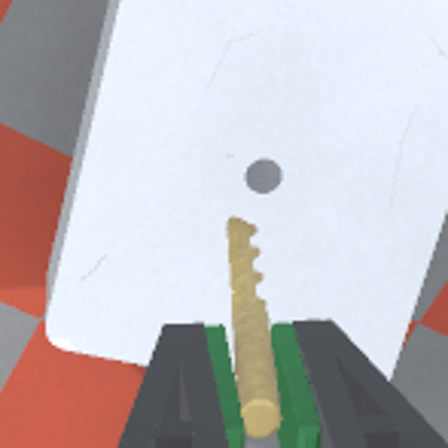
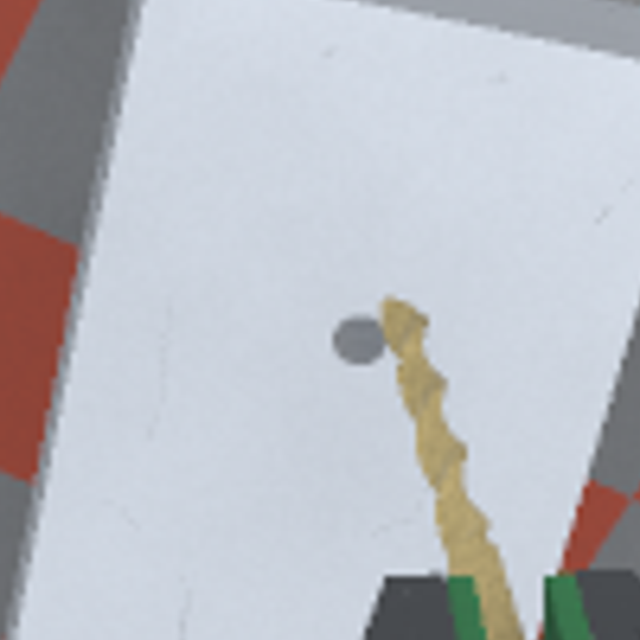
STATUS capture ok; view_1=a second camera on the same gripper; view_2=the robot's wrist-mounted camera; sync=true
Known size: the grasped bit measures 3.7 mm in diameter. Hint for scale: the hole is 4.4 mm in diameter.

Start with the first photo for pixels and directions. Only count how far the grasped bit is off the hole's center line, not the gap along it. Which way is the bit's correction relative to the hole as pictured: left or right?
Right

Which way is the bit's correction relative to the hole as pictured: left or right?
Right

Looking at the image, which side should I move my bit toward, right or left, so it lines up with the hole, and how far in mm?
Right, 3.9 mm

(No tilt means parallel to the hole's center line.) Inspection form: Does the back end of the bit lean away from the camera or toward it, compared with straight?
The back end leans 7° toward the camera.

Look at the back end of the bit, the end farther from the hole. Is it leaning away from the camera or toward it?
Toward it

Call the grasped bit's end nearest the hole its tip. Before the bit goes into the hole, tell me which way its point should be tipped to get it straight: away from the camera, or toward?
Toward

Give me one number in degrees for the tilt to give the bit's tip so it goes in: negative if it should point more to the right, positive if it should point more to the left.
+2°

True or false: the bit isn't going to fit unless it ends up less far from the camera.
True
